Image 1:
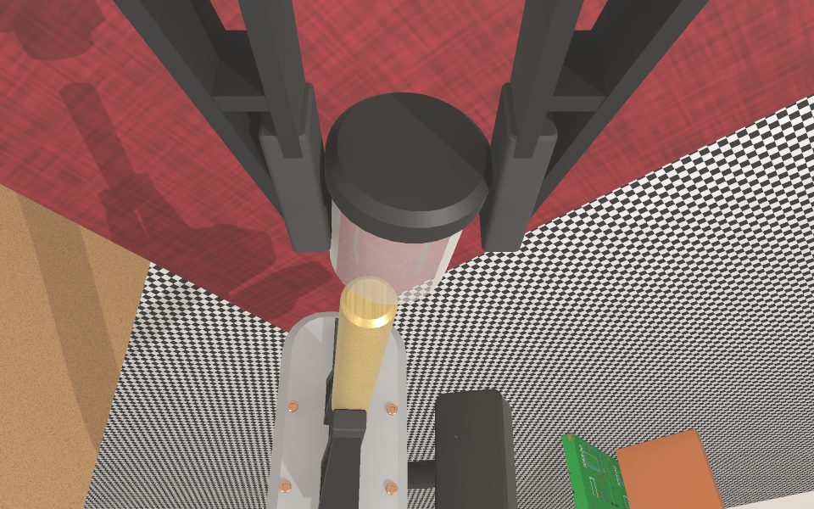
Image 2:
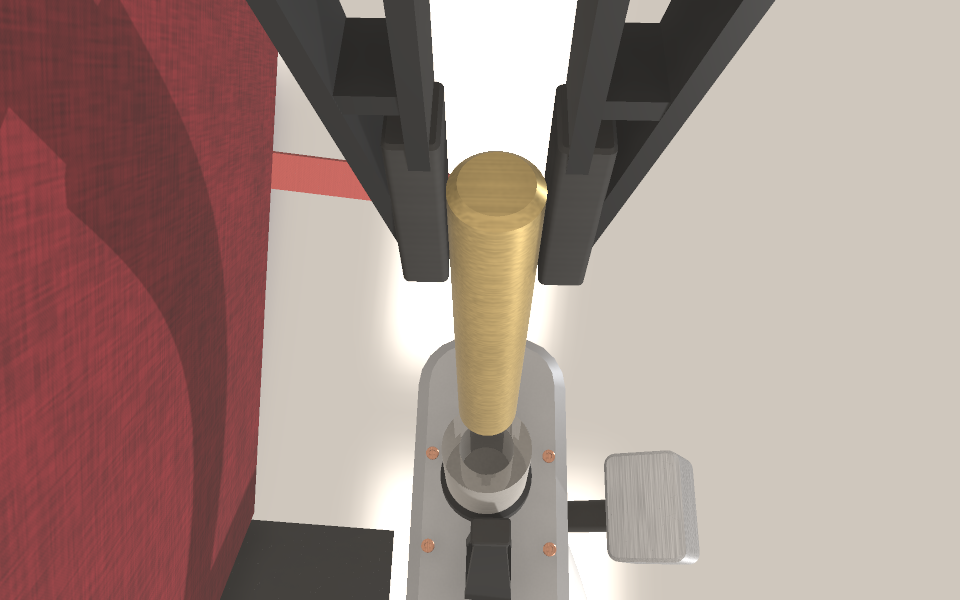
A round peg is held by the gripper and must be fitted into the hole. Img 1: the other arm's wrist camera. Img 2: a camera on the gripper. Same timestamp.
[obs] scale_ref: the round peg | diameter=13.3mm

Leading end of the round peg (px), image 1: (369, 298)
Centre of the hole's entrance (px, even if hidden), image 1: (389, 250)
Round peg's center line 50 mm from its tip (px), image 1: (356, 371)
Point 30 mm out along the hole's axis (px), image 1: (375, 313)
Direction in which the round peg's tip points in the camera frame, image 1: [0.12, -0.50, -0.86]
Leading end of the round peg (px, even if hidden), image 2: (487, 410)
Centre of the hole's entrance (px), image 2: (486, 447)
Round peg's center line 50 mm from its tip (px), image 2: (491, 309)
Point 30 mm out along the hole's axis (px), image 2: (487, 406)
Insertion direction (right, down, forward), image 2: [0.01, 0.48, 0.87]
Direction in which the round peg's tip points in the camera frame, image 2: [0.00, 0.48, 0.88]
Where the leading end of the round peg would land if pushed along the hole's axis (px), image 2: (486, 440)
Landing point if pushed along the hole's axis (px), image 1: (379, 249)
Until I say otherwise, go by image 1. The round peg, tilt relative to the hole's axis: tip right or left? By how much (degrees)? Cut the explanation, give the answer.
0°
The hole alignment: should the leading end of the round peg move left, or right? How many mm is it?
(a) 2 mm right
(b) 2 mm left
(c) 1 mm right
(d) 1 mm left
a
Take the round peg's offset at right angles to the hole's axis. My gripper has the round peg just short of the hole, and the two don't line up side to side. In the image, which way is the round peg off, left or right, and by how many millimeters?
Left, 2 mm
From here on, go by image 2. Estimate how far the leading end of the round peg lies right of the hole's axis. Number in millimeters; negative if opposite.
0
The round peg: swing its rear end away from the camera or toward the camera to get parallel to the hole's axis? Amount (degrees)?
0°
